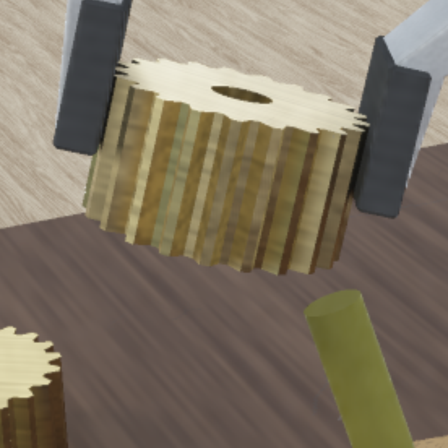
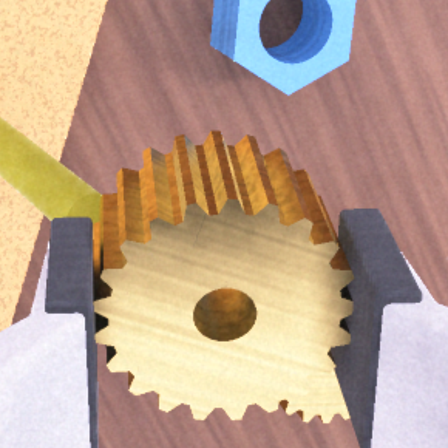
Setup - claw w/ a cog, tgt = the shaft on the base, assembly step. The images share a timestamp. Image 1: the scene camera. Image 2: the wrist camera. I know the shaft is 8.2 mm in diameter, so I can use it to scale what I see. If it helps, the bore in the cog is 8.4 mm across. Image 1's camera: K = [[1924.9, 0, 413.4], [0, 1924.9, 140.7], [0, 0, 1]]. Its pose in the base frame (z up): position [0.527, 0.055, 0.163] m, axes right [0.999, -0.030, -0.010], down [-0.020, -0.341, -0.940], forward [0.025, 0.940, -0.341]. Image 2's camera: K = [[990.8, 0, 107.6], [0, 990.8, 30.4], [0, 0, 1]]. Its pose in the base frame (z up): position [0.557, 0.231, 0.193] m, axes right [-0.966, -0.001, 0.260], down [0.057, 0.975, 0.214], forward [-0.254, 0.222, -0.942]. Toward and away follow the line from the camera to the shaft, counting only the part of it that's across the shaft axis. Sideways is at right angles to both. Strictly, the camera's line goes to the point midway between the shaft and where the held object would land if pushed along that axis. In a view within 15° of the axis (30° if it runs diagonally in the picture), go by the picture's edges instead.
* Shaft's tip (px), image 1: (332, 302)
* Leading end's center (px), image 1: (211, 230)
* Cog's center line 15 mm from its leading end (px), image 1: (235, 122)
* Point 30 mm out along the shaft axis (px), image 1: (259, 98)
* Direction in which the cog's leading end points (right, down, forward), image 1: [-0.23, 0.95, 0.19]
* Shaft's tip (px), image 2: (88, 218)
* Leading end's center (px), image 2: (209, 235)
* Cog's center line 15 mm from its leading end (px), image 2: (221, 297)
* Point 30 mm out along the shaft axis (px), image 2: (206, 316)
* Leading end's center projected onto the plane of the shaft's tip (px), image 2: (151, 194)
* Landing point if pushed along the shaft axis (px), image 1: (249, 331)

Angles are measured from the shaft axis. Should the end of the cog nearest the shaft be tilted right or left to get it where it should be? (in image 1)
right

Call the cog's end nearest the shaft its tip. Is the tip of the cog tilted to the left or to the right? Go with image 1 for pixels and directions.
The tip is tilted to the left.

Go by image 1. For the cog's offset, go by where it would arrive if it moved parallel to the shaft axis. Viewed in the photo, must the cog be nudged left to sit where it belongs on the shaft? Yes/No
No

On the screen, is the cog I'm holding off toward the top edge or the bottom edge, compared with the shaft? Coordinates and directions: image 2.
top
